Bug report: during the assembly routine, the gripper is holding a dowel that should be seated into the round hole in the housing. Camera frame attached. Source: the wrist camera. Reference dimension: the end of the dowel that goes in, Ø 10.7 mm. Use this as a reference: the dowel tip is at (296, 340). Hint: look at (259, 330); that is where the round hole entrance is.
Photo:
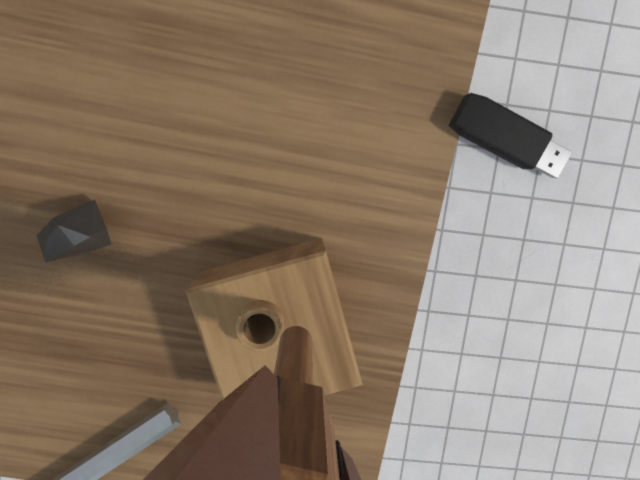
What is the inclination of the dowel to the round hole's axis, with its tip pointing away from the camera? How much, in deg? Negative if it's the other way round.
2
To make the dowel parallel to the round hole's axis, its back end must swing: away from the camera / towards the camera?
Away
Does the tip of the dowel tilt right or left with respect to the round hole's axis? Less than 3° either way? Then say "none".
none
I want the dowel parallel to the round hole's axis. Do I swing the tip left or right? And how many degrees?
Left, 1°
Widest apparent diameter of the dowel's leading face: 25 px
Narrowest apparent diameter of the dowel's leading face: 24 px
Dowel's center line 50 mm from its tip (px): (290, 418)
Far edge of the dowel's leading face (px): (294, 352)
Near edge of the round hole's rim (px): (261, 314)
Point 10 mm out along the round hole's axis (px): (256, 341)
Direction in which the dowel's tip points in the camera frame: [-0.03, -0.13, 0.99]
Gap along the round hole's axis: 9.7 mm
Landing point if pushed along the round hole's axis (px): (296, 329)
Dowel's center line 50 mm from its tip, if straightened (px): (294, 426)
